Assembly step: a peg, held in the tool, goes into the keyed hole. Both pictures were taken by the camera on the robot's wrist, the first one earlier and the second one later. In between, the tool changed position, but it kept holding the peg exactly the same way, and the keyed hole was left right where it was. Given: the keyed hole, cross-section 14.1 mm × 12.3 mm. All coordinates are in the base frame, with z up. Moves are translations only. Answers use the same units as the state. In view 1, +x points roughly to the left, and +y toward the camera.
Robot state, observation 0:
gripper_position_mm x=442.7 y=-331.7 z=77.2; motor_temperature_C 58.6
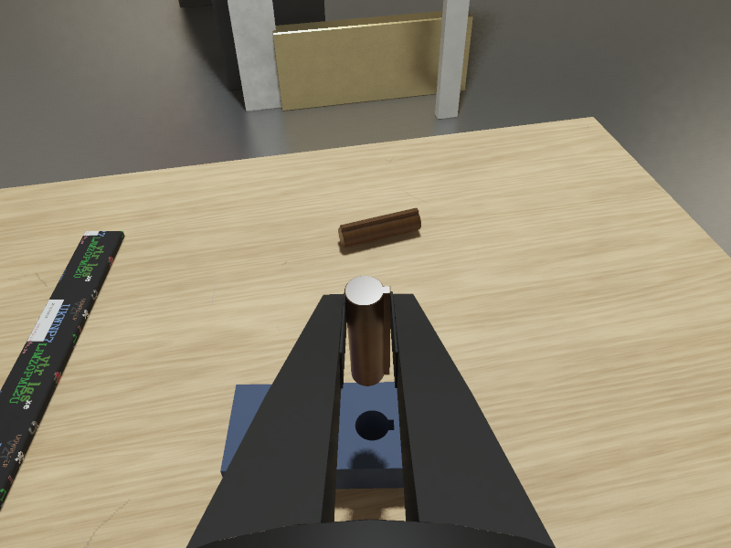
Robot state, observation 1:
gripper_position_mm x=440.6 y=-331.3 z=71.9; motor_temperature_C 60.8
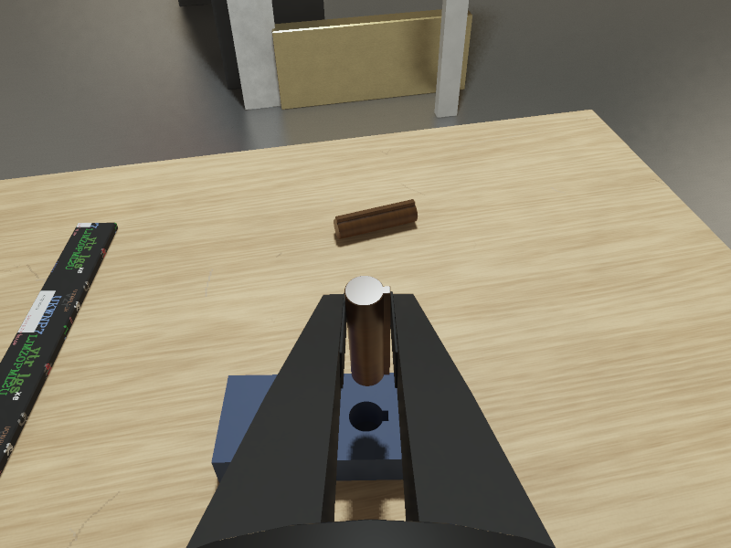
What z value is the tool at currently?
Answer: 71.9
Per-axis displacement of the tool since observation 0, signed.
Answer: x=-2.1 y=0.4 z=-5.3
